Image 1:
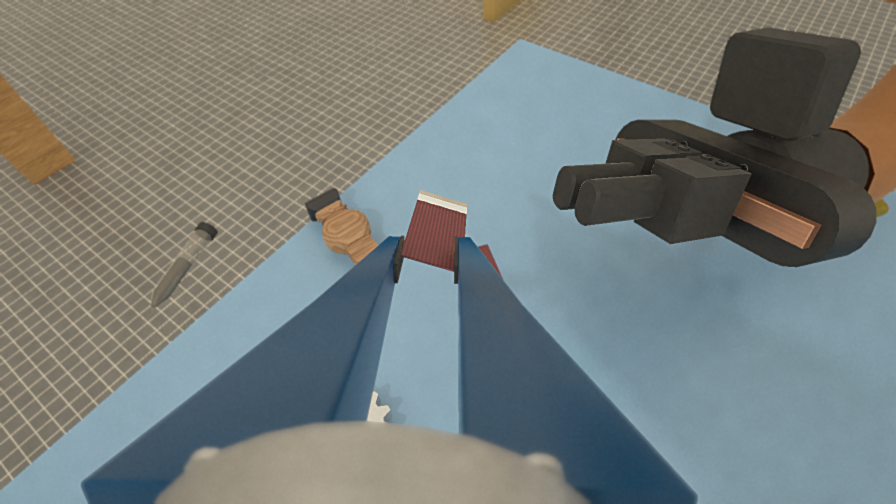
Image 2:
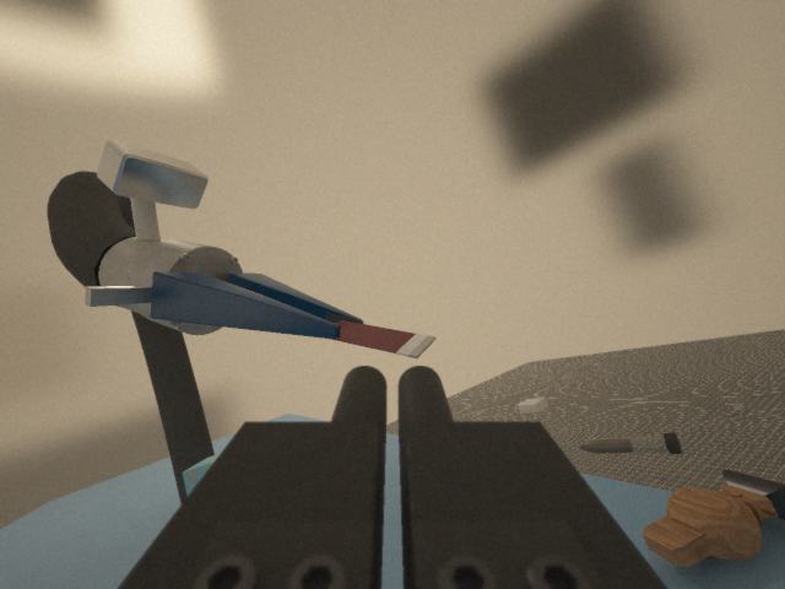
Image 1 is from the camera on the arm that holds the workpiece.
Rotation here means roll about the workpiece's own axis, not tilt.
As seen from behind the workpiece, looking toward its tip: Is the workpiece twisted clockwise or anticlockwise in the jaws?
clockwise
